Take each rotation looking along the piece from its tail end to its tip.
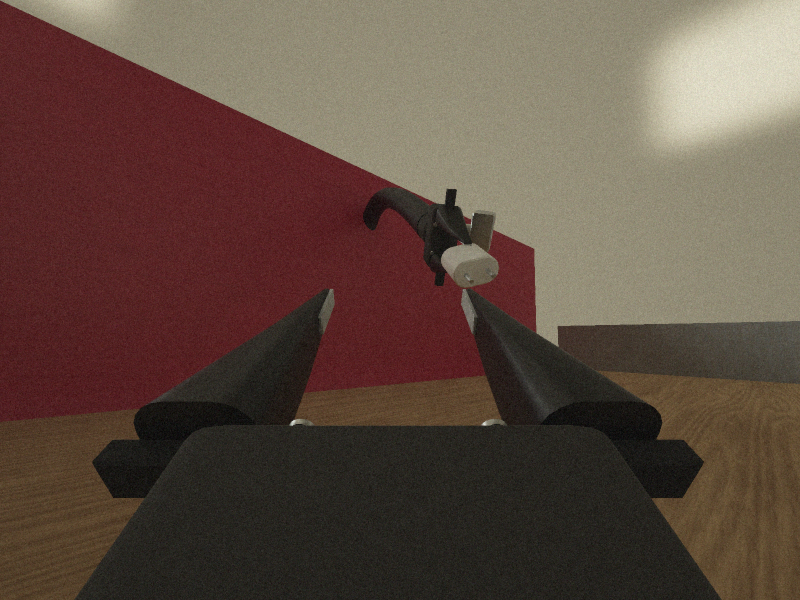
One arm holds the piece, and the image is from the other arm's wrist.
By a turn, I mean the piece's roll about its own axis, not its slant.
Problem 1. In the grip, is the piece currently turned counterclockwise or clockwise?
Clockwise
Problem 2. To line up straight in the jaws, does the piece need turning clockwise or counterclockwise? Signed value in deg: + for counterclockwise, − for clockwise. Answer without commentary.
+16.2
